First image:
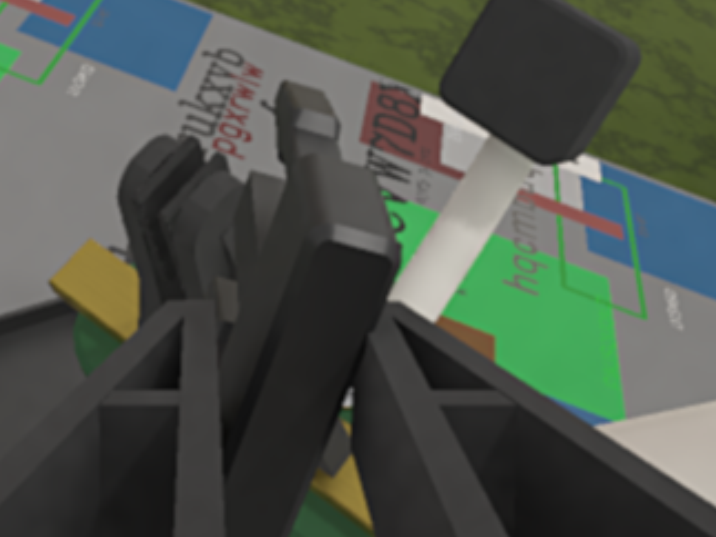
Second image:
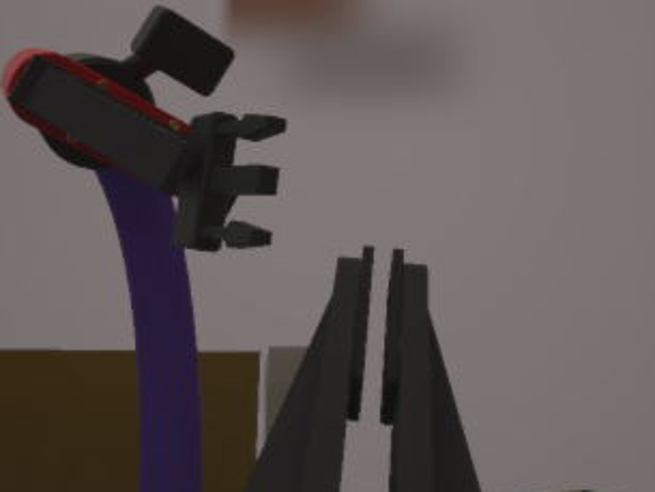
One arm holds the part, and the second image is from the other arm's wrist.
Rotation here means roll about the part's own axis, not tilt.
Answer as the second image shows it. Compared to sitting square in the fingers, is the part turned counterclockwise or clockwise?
counterclockwise
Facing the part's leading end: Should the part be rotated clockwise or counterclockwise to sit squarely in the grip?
clockwise
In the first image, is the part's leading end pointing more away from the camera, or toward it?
away
